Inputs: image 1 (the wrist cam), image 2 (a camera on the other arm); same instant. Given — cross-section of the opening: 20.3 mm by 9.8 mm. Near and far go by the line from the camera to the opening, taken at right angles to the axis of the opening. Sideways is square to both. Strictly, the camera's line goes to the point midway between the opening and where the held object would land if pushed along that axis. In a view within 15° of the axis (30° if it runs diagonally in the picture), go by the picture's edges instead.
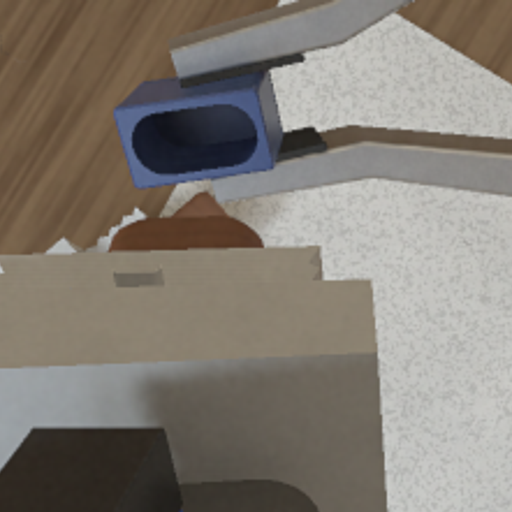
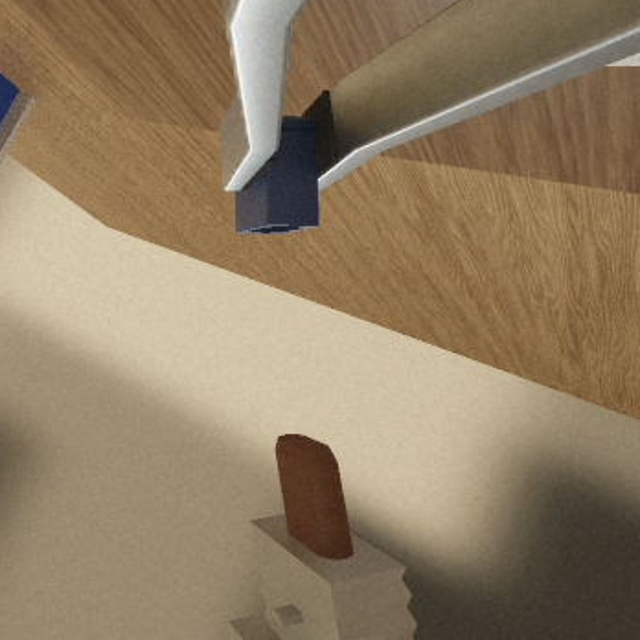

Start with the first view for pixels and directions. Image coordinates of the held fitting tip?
(190, 242)

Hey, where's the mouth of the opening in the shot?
(195, 140)

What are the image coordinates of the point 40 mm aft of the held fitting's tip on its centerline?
(157, 408)

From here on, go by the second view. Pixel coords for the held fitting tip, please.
(302, 442)

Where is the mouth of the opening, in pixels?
(274, 229)

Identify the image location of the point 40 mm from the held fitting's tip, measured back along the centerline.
(333, 623)

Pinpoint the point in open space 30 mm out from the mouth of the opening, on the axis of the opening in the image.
(278, 348)

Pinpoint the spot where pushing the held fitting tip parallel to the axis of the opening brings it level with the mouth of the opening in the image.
(295, 228)

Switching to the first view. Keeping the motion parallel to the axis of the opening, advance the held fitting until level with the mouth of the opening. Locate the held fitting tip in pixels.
(230, 155)

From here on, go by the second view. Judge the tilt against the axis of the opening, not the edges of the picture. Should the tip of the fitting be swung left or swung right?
It should be swung right.

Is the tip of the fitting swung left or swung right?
It's swung left.

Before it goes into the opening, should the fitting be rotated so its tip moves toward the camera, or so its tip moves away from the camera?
It should be rotated so its tip moves away from the camera.

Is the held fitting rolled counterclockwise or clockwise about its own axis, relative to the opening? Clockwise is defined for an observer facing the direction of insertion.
Clockwise

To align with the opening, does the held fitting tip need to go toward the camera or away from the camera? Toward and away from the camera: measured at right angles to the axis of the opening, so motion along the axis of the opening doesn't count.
Away
